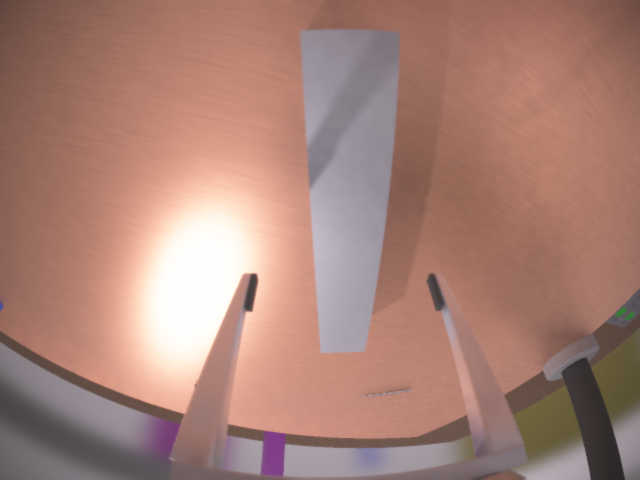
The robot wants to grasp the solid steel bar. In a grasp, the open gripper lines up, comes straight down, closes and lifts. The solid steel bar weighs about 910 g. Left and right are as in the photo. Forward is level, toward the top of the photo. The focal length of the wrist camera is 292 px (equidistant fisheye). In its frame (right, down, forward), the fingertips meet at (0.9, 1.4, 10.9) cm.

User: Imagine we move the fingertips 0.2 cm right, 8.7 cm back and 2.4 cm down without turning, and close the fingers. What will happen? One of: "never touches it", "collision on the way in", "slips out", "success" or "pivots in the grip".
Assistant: pivots in the grip
